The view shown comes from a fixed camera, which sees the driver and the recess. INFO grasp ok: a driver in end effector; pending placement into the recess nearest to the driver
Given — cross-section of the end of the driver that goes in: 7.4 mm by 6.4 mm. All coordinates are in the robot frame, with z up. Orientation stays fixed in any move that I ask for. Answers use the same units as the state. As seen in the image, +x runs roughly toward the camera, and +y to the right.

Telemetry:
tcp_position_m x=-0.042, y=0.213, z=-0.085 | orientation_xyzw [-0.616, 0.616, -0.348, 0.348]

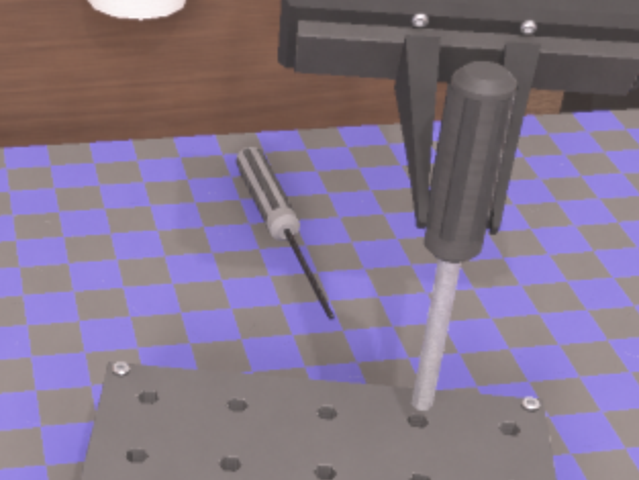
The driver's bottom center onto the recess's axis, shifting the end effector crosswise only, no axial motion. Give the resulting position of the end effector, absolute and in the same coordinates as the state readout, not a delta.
x=-0.044, y=0.213, z=-0.085
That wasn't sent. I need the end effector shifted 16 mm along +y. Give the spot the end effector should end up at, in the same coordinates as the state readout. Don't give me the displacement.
x=-0.042, y=0.229, z=-0.085
